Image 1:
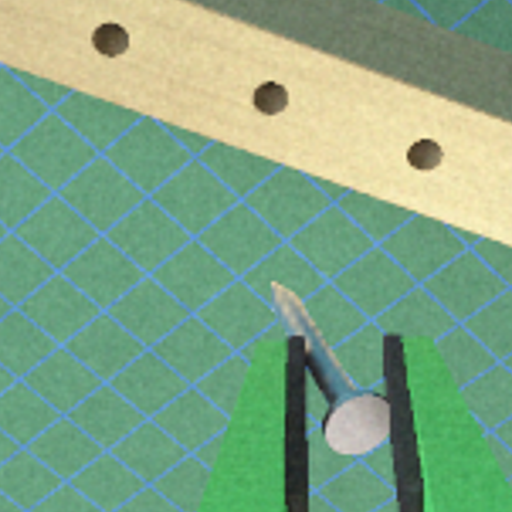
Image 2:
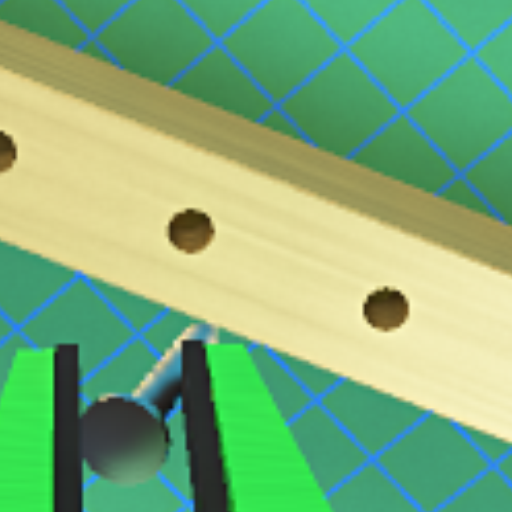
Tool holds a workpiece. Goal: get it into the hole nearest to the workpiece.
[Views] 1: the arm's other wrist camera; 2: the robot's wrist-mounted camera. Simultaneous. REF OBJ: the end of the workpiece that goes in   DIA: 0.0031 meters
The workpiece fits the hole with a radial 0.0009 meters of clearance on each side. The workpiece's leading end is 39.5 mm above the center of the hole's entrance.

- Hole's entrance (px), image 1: (270, 98)
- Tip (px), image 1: (272, 282)
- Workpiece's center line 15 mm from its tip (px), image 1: (318, 357)
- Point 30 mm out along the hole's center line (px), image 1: (269, 211)
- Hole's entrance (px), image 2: (190, 231)
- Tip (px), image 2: (213, 324)
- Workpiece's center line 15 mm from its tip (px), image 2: (164, 385)
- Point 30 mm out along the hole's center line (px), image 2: (209, 325)
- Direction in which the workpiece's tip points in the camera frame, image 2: [0.36, -0.22, 0.91]
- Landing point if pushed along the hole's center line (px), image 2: (187, 199)
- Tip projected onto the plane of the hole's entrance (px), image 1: (273, 122)
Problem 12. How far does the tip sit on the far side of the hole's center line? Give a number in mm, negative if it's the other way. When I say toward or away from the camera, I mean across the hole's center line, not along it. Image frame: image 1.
+4
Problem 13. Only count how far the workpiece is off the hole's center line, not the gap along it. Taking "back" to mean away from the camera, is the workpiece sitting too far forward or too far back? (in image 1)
too far back
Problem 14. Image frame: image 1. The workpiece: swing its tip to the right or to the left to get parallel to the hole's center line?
Right
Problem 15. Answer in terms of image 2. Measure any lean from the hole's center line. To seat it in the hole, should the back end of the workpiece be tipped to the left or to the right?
right
